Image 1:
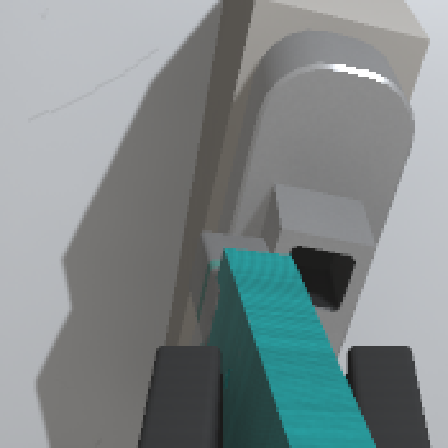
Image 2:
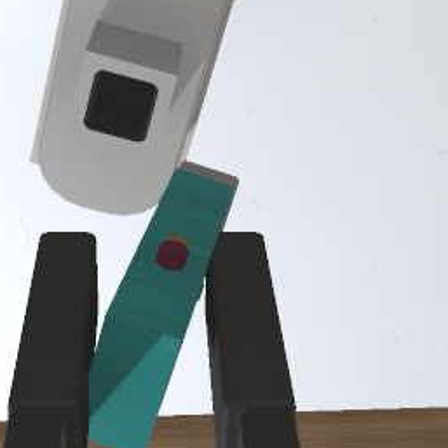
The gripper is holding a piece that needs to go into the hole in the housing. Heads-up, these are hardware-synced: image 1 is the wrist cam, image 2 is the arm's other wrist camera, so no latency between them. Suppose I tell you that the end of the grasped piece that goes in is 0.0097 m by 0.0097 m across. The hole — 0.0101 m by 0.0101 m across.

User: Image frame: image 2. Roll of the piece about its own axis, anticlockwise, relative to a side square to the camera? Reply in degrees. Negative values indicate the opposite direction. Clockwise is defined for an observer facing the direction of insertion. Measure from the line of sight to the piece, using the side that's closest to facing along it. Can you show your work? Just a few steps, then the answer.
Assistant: Across its tip, its midline runs from [176, 184] to [230, 202]
Square to the camera, that would run from [176, 183] to [230, 204]
So it's rolled about 4° anticlockwise
=> 4
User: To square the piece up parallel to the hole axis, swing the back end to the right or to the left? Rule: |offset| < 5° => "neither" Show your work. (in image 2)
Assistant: Tip at [203, 193]
50 mm back along its center line: [132, 370]
If it were straight, that would be at [190, 379]
The difference has a component of 58.9 px to the left
At about 8.4 px/mm, that's 58.9 / 8.4 = 7.0 mm
Its back end leans asin(7.0 / 50) = 8° that way, so its tip points to the right
=> Right
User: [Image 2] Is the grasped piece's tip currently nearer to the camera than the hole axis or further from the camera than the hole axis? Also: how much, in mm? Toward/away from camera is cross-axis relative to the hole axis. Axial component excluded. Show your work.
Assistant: Image 2: tip at [203, 193], hole at [120, 106]
Image 1: tip at [226, 263], hole at [316, 279]
Let g be the gap along the axis, d the offset away from image 2's camera, and s the offset to the right in image 2
s ≈ 15.5 mm
In image 2 it looks 9.7 mm out along the axis: 0.38 g + 0.92 d - 0.11 s = 9.7
In image 1 it looks -4.9 mm out along the axis: 0.52 g - 0.81 d - 0.28 s = -4.9
Solving: g = 11.1 mm, d = 7.8 mm
=> 7.8 mm further
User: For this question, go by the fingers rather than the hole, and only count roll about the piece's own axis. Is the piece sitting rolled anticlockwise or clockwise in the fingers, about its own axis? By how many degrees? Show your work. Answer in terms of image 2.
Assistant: Across its tip, its midline runs from [176, 184] to [230, 202]
Square in the fingers, that would run from [175, 191] to [232, 196]
So it's rolled about 14° clockwise
=> 14° clockwise
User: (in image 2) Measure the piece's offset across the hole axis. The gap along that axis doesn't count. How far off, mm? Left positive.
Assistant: -15.5 mm
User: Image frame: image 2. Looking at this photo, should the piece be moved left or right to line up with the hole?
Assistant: It should be moved left.
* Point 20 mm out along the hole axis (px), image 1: [330, 351]
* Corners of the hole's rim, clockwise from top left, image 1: [293, 246], [355, 258], [337, 311], [277, 300]
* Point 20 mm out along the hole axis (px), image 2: [107, 156]
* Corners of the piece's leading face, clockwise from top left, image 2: [183, 159], [239, 177], [222, 226], [169, 209]
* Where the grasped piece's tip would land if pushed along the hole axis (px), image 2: [205, 164]
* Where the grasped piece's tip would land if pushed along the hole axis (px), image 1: [224, 227]
